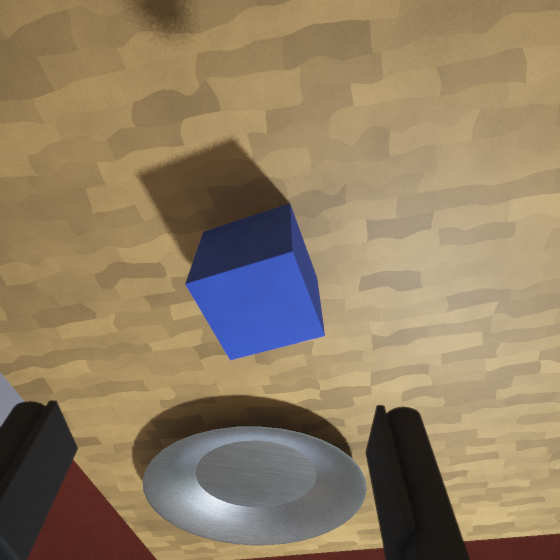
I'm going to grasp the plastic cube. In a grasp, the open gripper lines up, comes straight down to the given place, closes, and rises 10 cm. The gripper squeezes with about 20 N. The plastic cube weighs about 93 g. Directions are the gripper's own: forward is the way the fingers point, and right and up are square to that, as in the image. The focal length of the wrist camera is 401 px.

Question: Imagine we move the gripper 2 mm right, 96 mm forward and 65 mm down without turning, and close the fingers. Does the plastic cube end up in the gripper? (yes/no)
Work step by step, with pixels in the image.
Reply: Open fingertips: [184, 345] and [323, 347]
Their height above the table: 25 mm
Way in: clear.
Between the pads: nothing. They close 2 mm to the side of it.
Answer: no
